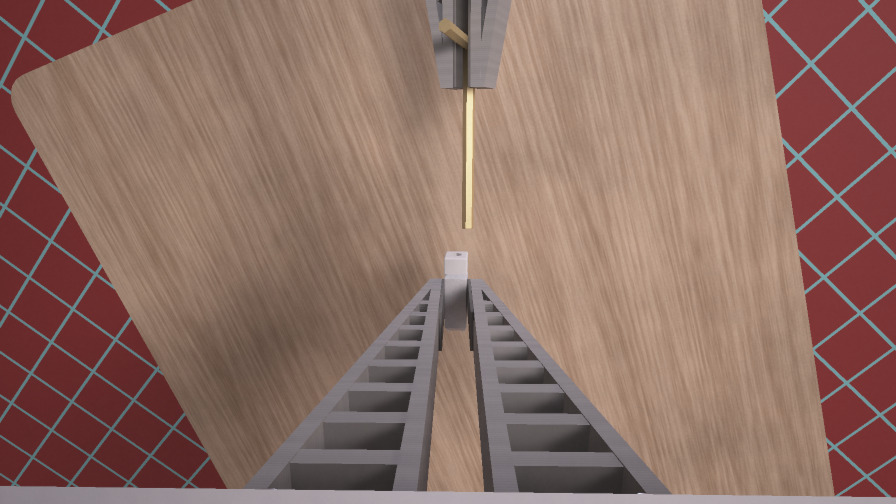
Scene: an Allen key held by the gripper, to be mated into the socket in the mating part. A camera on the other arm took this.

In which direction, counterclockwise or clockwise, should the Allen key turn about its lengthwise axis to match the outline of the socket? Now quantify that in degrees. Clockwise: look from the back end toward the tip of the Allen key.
Hard to tell from this view: probably between 14° clockwise and 26° counterclockwise. I'd look again from closer, or from another side.
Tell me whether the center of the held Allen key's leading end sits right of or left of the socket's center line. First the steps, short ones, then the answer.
Tip at (467, 228), socket at (456, 254)
Gap along the axis ≈ 8.9 mm
Pushed straight in, it lands at (467, 258)
Its miss has a component of 11.4 px right
Scale that way ≈ 3.38 px/mm
Offset = 11.4 / 3.38 = 3.4 mm
=> right
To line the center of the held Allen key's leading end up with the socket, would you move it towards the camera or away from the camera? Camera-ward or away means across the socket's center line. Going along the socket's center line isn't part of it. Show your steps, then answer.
Tip at (467, 228), socket at (456, 254)
Gap along the axis ≈ 8.9 mm
Pushed straight in, it lands at (467, 258)
Its miss has a component of 3.7 px towards the camera
Scale that way ≈ 0.99 px/mm
Offset = 3.7 / 0.99 = 3.7 mm
=> away
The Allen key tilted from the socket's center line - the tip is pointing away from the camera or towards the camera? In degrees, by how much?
towards, 8°
